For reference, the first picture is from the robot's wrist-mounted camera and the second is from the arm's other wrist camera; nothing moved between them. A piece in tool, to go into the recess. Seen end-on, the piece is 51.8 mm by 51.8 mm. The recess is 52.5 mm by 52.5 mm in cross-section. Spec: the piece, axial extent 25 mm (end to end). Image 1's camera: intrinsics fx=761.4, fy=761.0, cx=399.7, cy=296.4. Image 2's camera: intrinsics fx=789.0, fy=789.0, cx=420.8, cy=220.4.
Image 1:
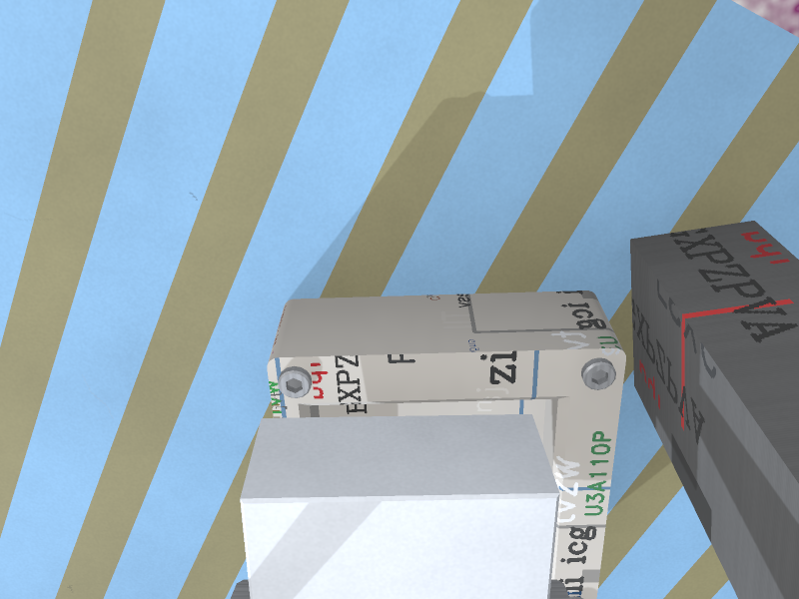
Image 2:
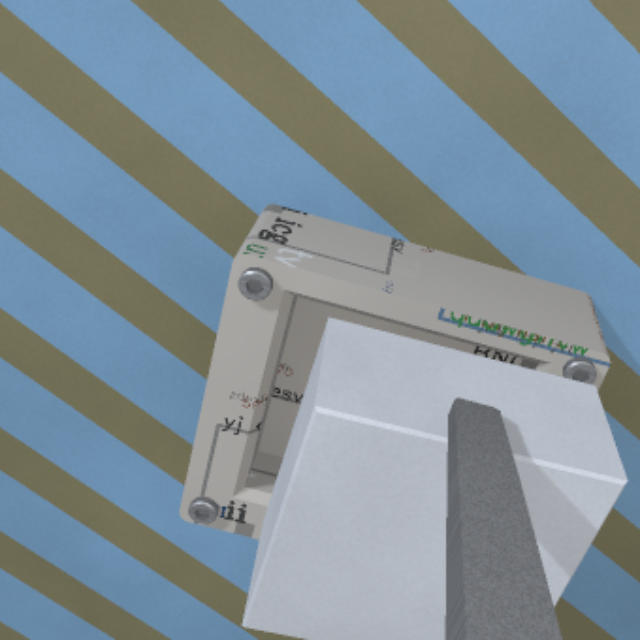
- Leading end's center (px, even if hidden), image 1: (397, 523)
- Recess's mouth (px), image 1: (435, 503)
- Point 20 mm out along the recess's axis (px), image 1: (439, 573)
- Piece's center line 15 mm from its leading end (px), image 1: (399, 576)
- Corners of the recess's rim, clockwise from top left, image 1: (308, 411), (559, 404), (545, 584), (327, 589)
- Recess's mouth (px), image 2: (383, 433)
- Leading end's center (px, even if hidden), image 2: (422, 453)
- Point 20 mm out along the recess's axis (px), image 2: (374, 501)
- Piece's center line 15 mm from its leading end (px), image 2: (423, 512)
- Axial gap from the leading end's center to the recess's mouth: 13.0 mm
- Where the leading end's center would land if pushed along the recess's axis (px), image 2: (424, 412)
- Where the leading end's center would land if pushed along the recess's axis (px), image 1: (397, 480)
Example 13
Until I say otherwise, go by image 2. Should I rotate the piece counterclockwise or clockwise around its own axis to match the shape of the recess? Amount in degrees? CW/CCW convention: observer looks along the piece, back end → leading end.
1.8° counterclockwise
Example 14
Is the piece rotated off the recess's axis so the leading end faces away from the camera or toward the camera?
Toward
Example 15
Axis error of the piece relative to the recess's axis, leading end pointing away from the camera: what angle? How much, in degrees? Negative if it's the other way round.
-2.4
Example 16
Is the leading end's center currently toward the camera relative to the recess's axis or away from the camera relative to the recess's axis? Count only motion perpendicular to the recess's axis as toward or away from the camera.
Toward
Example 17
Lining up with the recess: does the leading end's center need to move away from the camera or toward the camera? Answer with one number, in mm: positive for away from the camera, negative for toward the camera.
6.8
